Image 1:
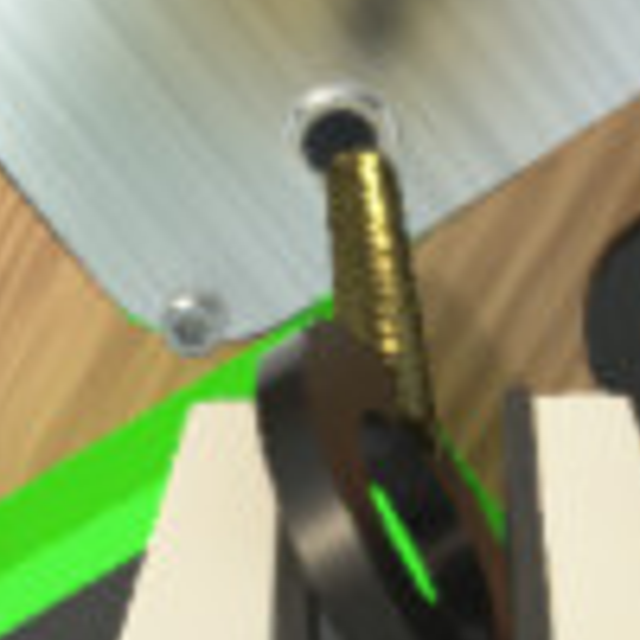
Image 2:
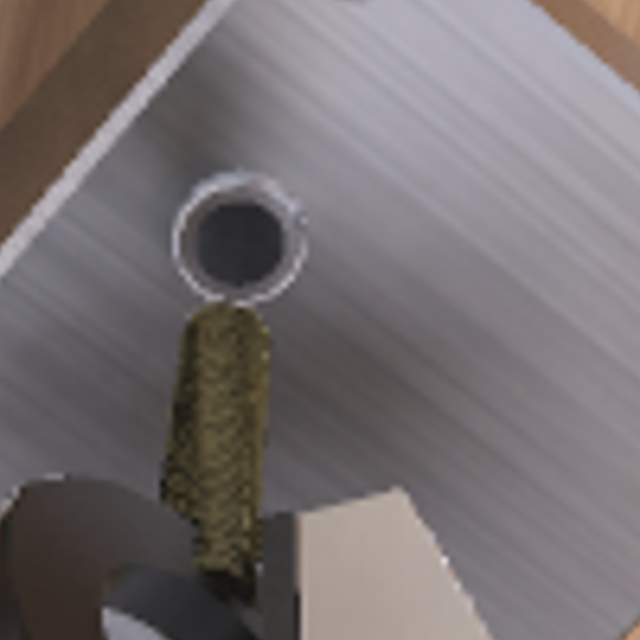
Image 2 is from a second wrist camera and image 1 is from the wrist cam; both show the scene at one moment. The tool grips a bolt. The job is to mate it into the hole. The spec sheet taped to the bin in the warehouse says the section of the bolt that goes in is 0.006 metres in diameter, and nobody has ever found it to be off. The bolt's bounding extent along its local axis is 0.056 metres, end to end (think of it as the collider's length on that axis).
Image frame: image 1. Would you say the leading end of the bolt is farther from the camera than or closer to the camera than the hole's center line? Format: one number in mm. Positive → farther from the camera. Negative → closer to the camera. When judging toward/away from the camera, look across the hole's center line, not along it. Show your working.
Image 1: tip at (362, 182), hole at (340, 144)
Image 2: tip at (226, 340), hole at (239, 244)
Let g be the gap along the axis, d the offset away from image 1's camera, and s the offset to the right in image 1
s ≈ 1.9 mm
In image 1 it looks 2.6 mm out along the axis: 0.48 g + 0.88 d - 0.01 s = 2.6
In image 2 it looks 6.1 mm out along the axis: 0.36 g - 0.93 d + 0.05 s = 6.1
Solving: g = 10.1 mm, d = -2.5 mm
Final answer: -2.5
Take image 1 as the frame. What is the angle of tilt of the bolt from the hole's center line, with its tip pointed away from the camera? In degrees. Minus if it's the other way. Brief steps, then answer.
Tip at (362, 182)
30 mm back along its center line: (389, 416)
If it were straight, that would be at (346, 421)
The difference has a component of 7.2 px closer to the camera
At about 13.8 px/mm, that's 7.2 / 13.8 = 0.5 mm
Its rear end leans asin(0.5 / 30) = 1° that way, so its tip points farther from the camera
Final answer: 1
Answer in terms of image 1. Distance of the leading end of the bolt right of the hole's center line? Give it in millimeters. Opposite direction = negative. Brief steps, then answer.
Tip at (362, 182), hole at (340, 144)
Gap along the axis ≈ 10.2 mm
Pushed straight in, it lands at (366, 117)
Its miss has a component of 23.4 px right
Scale that way ≈ 12.4 px/mm
Offset = 23.4 / 12.4 = 1.9 mm
Final answer: 1.9
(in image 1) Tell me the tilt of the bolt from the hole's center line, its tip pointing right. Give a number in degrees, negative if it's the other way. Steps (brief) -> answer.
Tip at (362, 182)
30 mm back along its center line: (389, 416)
If it were straight, that would be at (346, 421)
The difference has a component of 41.6 px right
At about 15.61 px/mm, that's 41.6 / 15.61 = 2.7 mm
Its rear end leans asin(2.7 / 30) = 5° that way, so its tip points left
Final answer: -5
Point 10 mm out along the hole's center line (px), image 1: (335, 209)
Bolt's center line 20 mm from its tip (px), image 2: (211, 485)
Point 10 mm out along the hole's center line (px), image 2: (247, 298)
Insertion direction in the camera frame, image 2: [-0.08, -0.43, 0.90]
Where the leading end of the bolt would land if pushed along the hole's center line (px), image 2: (219, 283)
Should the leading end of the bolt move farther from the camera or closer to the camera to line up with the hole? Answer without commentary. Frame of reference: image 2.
Closer
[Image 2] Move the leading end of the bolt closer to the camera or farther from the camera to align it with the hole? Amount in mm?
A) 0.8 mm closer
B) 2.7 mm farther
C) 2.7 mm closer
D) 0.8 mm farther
C
